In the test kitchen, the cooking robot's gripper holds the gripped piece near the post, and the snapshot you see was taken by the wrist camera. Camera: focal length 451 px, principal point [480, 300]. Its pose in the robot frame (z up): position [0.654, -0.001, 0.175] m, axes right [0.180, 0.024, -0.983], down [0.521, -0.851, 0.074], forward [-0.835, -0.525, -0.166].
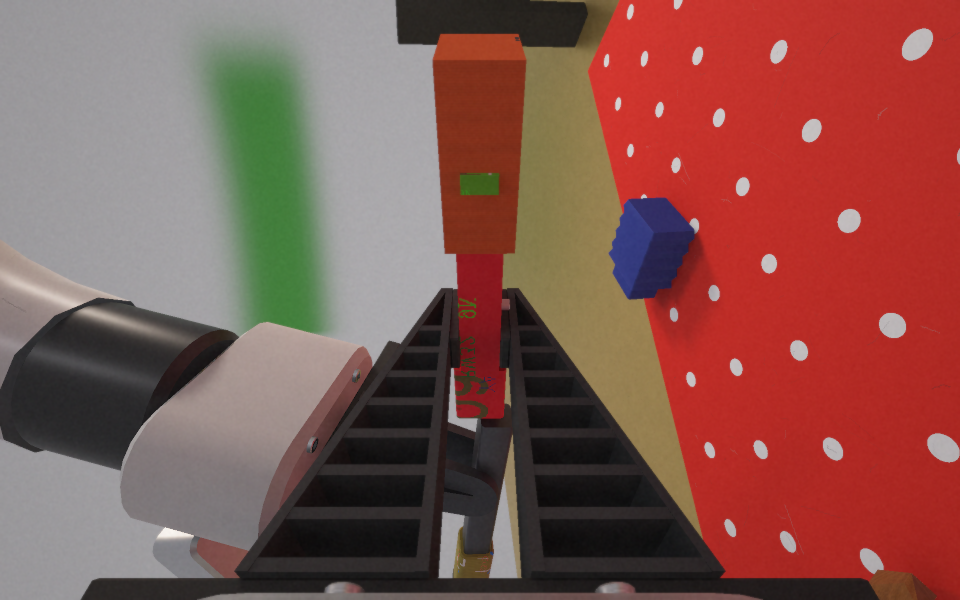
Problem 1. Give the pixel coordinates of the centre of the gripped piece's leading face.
[480, 399]
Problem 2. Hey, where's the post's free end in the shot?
[496, 415]
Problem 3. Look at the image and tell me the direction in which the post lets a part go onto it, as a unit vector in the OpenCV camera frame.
[-0.10, 0.85, 0.51]
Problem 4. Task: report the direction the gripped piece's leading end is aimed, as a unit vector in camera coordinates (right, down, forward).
[0.00, 0.76, 0.65]
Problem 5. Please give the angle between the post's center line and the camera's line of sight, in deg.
45 degrees
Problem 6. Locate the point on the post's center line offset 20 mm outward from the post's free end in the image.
[504, 365]
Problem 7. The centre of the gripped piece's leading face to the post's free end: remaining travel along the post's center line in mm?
3 mm
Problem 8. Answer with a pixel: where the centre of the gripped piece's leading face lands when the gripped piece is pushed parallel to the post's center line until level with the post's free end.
[479, 406]
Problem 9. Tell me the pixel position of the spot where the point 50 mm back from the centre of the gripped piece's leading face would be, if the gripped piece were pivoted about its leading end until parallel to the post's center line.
[499, 256]
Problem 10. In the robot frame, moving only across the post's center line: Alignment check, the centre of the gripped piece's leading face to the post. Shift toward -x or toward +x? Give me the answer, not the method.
+x
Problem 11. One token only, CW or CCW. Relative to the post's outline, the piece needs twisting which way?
CCW
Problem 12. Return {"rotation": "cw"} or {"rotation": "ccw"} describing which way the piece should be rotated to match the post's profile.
{"rotation": "ccw"}
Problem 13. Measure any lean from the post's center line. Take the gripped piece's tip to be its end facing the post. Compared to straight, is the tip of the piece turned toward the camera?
No
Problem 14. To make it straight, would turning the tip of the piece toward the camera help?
Yes
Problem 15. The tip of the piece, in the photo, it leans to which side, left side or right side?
right
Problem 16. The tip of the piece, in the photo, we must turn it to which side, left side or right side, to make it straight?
left
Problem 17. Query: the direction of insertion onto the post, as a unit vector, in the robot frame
[0.00, -1.00, 0.08]
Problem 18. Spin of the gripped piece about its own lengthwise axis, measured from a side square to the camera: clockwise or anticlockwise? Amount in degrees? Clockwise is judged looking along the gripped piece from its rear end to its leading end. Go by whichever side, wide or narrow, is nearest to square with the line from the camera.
0 degrees
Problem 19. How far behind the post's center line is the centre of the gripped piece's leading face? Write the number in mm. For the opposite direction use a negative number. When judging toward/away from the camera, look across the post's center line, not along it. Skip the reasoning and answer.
2
